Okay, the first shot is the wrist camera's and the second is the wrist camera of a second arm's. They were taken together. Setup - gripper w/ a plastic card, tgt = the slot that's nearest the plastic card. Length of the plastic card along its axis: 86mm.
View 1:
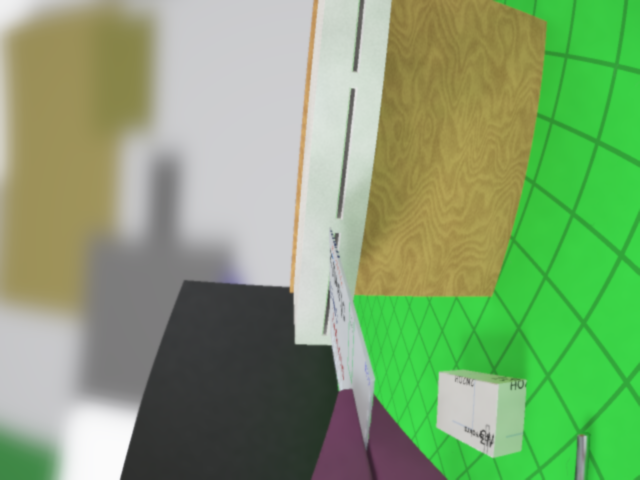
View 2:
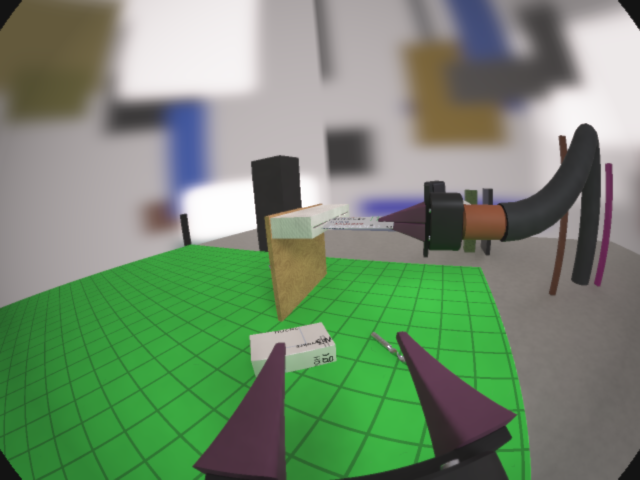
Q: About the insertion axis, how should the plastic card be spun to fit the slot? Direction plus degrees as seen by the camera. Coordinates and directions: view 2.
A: CW 7°

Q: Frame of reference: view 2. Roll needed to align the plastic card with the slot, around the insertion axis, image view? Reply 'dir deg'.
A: cw 7

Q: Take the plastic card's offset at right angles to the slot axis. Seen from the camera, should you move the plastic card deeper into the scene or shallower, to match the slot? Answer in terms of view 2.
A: Shallower

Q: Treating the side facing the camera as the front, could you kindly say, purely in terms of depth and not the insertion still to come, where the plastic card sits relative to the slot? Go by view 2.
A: Behind it

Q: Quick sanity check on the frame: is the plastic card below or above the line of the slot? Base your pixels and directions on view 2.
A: Above

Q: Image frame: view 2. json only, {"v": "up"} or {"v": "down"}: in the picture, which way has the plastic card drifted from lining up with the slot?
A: {"v": "up"}
